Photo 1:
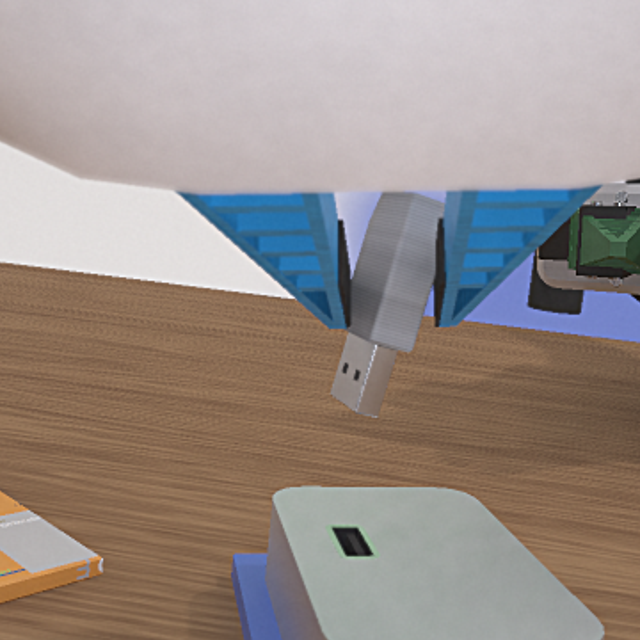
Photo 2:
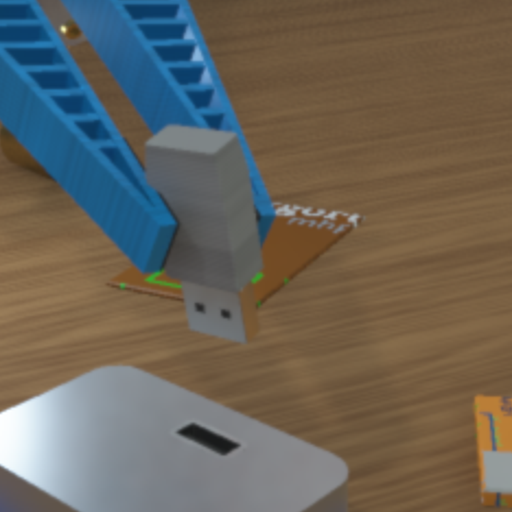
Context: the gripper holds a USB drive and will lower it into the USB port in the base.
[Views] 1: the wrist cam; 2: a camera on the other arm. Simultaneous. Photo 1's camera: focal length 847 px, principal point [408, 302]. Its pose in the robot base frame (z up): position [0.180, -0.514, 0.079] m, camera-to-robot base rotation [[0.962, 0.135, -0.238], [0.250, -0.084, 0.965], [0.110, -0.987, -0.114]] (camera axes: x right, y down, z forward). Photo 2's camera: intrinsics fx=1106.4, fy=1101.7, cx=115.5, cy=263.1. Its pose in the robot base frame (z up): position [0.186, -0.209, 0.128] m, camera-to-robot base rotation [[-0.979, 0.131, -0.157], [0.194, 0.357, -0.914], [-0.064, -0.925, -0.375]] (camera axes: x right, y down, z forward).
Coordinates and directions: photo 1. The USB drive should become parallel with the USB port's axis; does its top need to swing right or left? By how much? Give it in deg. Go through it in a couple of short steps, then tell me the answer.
Lower end at [353, 406]
30 mm back along its center line: [403, 239]
If it were straight, that would be at [371, 232]
The difference has a component of 33.1 px right
At about 5.89 px/mm, that's 33.1 / 5.89 = 5.6 mm
Its top leans asin(5.6 / 30) = 11° that way, so its lower end points left
=> 11° left
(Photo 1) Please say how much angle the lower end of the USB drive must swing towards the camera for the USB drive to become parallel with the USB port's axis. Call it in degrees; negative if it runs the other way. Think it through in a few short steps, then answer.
If it were straight, the USB drive would be seen about 76° from end-on
It's seen about 81° from end-on
Its top leans 81 - 76 = 5° away from the camera, so its lower end points towards the camera
=> -5
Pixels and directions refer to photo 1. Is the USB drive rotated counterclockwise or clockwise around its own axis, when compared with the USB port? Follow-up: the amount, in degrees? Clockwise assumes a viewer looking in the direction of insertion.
9° counterclockwise
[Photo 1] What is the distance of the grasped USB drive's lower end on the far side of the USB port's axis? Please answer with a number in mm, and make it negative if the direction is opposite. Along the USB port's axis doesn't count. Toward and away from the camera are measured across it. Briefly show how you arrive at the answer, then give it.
Photo 1: lower end at [353, 406], USB port at [351, 541]
Photo 2: lower end at [224, 330], USB port at [207, 438]
Let g be the gap along the axis, d the offset away from photo 1's camera, and s the offset to the right in photo 1
s ≈ -2.3 mm
In photo 1 it looks 22.3 mm out along the axis: 0.92 g + 0.38 d = 22.3
In photo 2 it looks 18.6 mm out along the axis: 0.85 g - 0.45 d - 0.27 s = 18.6
Solving: g = 22.9 mm, d = 3.3 mm
=> 3.3
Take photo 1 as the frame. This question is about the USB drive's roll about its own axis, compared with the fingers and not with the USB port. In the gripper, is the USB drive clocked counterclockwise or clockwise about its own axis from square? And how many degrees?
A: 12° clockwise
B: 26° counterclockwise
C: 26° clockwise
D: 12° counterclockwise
B
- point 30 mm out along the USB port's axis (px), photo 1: [370, 370]
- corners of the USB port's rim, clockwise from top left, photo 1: [330, 527], [357, 526], [374, 556], [345, 556]
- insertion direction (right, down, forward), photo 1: [-0.11, 0.99, 0.11]
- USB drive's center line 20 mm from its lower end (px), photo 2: [207, 233]
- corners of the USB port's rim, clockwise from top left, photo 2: [174, 432], [192, 422], [242, 445], [224, 456]
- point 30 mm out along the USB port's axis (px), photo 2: [202, 290]
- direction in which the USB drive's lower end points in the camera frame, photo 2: [0.19, 0.84, 0.51]
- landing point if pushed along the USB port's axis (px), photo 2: [227, 443]
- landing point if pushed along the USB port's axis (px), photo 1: [339, 532]
